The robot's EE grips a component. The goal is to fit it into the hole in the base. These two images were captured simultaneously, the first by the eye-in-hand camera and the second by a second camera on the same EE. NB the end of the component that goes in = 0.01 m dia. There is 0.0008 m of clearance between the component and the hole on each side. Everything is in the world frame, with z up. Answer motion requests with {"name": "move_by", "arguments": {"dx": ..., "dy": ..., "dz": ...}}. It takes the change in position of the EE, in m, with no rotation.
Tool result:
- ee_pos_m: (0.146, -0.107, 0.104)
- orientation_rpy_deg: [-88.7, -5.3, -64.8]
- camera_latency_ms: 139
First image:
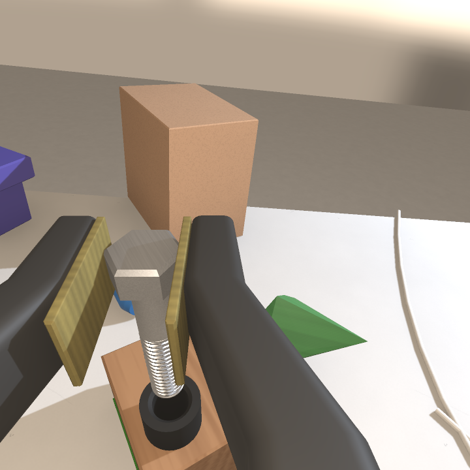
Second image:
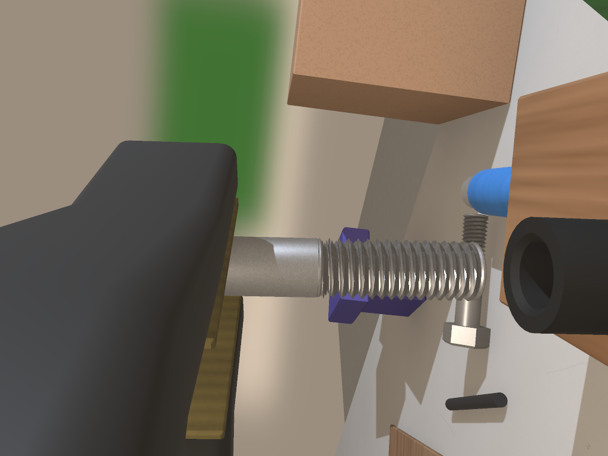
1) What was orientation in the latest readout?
[-88.7, -5.3, -64.8]
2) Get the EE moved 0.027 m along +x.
{"name": "move_by", "arguments": {"dx": 0.027, "dy": 0.000, "dz": 0.000}}
